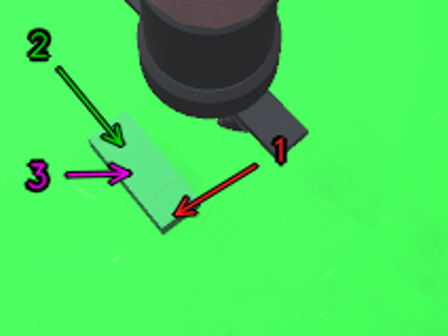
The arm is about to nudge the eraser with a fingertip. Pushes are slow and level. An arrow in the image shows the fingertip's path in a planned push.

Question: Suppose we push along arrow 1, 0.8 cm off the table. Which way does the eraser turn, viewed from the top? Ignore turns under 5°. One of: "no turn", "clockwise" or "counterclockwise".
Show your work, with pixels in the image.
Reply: The push goes from [255, 165] to [176, 214].
In the image, it goes mostly left.
The center of mass is at [144, 172].
The push's line passes below the center of mass.
Pushing left, below the center of mass, turns it clockwise.
Answer: clockwise
